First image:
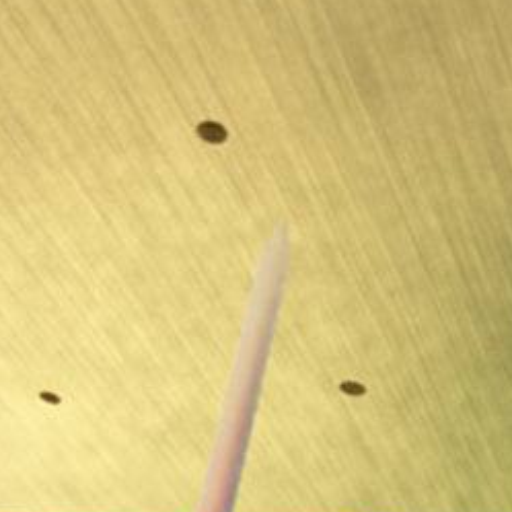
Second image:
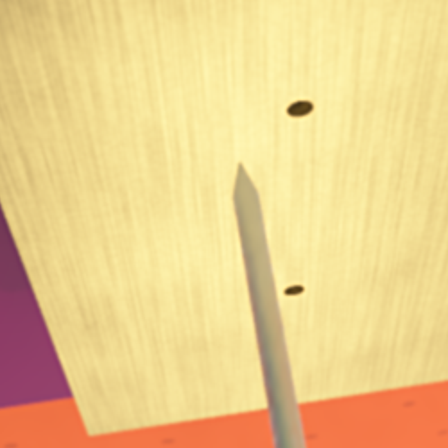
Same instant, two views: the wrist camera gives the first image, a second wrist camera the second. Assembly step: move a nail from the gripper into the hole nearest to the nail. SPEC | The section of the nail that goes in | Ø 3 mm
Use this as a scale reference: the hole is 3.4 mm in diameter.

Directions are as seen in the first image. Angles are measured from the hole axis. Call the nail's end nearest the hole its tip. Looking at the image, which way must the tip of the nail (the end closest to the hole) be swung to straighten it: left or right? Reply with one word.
right
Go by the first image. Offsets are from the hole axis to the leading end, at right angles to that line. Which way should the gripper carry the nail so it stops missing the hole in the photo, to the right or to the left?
It should carry it to the left.
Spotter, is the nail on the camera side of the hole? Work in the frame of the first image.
Yes
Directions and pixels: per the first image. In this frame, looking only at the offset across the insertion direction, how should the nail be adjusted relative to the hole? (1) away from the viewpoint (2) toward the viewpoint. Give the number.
1
